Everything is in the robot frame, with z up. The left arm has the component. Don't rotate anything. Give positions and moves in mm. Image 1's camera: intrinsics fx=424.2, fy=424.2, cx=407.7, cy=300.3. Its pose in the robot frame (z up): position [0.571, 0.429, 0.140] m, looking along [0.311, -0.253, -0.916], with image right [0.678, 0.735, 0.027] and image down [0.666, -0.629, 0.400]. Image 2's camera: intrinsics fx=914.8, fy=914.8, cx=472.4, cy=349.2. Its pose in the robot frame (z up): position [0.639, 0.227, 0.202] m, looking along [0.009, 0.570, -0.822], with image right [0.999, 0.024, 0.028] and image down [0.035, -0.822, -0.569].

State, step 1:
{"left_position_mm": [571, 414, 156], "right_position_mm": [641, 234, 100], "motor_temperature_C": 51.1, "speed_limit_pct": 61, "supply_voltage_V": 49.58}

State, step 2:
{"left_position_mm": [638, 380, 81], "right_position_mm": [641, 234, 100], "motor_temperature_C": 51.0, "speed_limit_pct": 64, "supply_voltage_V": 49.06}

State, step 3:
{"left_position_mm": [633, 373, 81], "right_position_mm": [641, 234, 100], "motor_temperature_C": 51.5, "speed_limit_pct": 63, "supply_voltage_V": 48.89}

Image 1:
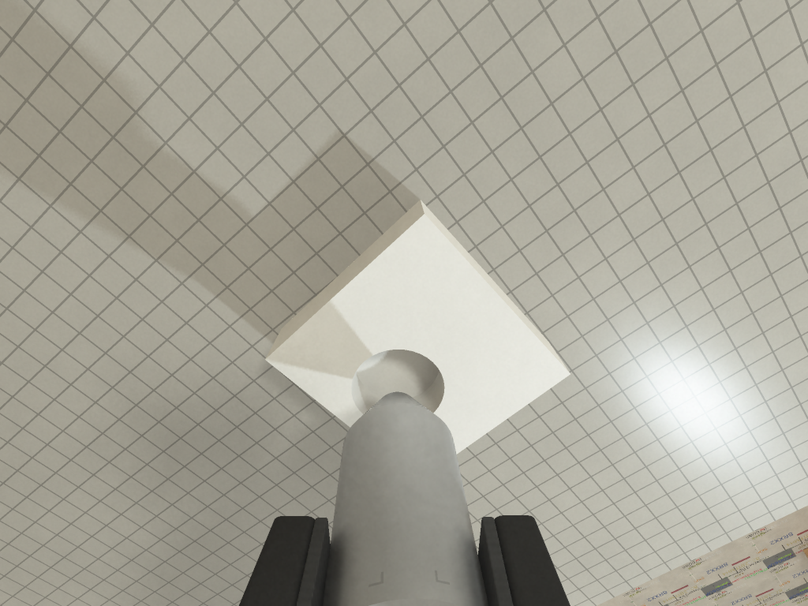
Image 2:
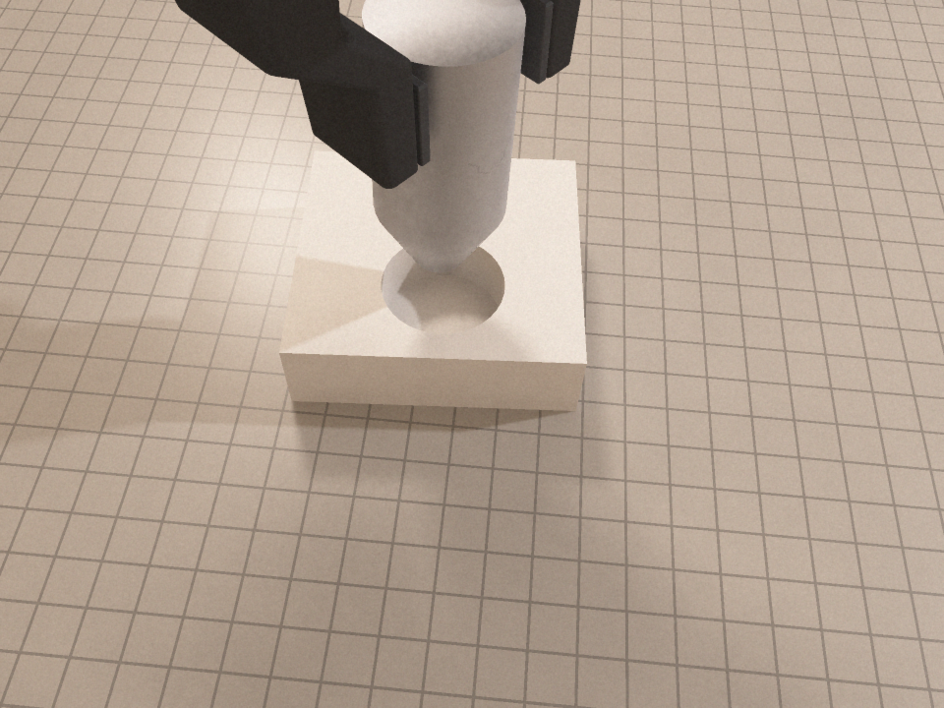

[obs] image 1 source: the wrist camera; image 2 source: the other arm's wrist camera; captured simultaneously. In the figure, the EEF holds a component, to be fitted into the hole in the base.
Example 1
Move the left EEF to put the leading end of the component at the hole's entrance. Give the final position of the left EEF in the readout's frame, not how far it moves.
[634, 373, 70]
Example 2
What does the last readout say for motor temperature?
51.5 C
